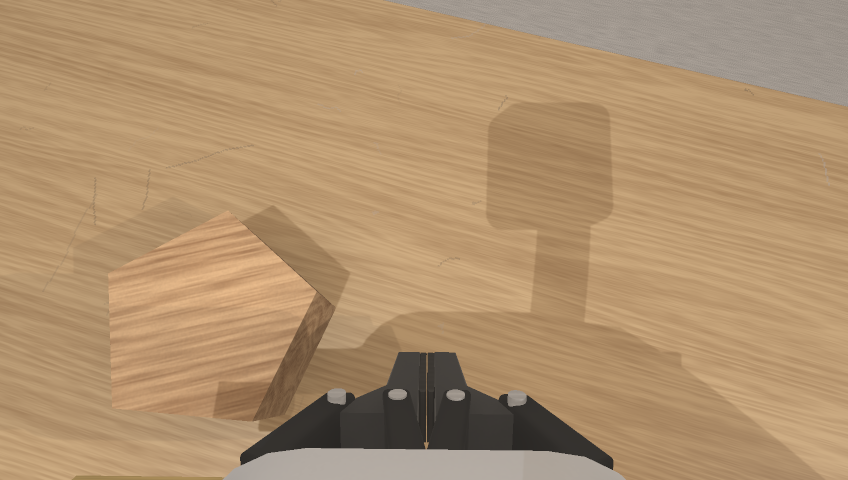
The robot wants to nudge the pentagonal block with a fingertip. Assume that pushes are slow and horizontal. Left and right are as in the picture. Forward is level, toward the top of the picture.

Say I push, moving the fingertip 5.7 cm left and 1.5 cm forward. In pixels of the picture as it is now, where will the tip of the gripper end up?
[251, 328]

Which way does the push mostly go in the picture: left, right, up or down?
left

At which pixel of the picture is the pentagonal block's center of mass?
[225, 323]

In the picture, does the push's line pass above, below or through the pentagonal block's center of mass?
Through it

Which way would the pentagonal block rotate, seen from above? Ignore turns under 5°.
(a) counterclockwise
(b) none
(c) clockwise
b

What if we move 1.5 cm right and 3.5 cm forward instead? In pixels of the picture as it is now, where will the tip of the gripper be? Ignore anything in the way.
[469, 268]

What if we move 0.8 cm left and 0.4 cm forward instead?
[402, 362]

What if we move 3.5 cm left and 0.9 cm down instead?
[321, 375]
